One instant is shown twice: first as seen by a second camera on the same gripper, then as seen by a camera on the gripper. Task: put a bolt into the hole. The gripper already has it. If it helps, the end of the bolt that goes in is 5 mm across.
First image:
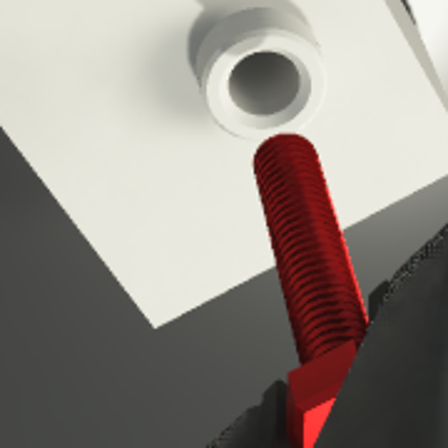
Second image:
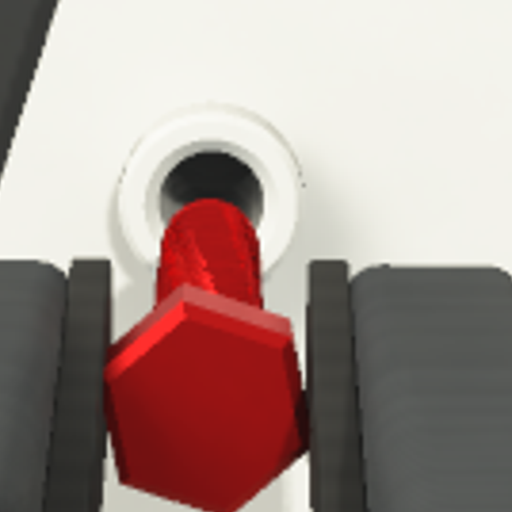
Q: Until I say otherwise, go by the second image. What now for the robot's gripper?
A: It's lined up and straight, so guide it straight in.
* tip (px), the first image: (285, 160)
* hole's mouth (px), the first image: (265, 88)
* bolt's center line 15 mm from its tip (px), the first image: (316, 274)
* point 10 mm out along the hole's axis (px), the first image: (283, 154)
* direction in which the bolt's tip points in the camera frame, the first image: [-0.19, -0.59, 0.78]
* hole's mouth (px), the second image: (211, 205)
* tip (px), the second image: (210, 246)
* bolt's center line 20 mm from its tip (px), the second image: (207, 341)
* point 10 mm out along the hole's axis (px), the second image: (210, 243)
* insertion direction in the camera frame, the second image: [-0.02, -0.22, 0.98]
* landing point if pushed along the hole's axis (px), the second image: (211, 205)
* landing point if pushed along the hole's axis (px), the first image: (265, 88)
